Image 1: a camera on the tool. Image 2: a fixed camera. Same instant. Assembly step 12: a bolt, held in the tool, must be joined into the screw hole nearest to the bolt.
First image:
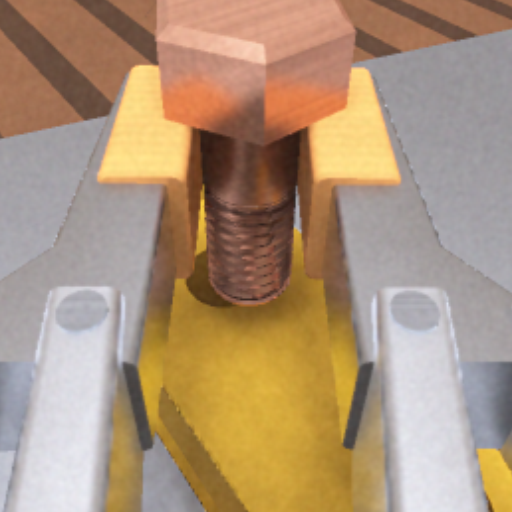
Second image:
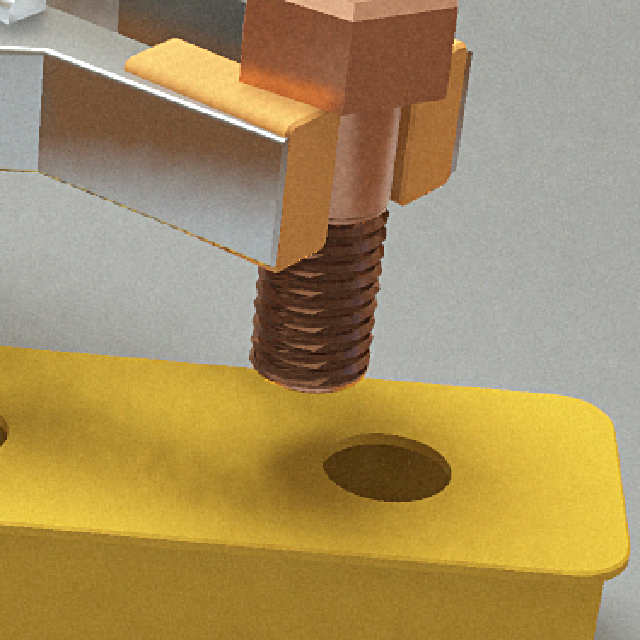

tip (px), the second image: (308, 364)
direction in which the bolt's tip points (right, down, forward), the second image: [-0.06, 0.82, 0.57]
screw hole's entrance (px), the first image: (224, 274)

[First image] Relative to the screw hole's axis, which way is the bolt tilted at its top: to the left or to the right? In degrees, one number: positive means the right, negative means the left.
0
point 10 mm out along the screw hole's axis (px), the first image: (223, 243)
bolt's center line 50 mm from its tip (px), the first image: (251, 35)
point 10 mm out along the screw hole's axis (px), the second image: (395, 401)

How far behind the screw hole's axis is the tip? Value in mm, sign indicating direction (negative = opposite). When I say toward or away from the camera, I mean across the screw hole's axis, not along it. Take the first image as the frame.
-10.8

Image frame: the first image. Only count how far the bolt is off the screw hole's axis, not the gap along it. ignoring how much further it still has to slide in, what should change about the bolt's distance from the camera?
make it farther
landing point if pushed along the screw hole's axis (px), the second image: (298, 451)
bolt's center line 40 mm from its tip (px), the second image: (341, 80)
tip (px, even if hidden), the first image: (249, 273)
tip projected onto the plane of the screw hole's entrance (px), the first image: (249, 316)
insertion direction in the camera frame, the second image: [-0.06, 0.82, 0.57]
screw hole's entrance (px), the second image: (386, 467)
